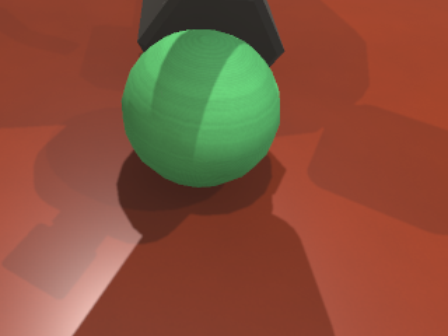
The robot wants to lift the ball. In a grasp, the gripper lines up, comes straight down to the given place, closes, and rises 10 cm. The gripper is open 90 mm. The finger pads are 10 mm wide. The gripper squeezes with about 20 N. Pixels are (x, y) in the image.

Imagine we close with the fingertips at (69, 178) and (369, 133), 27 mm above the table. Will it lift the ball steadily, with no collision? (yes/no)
no
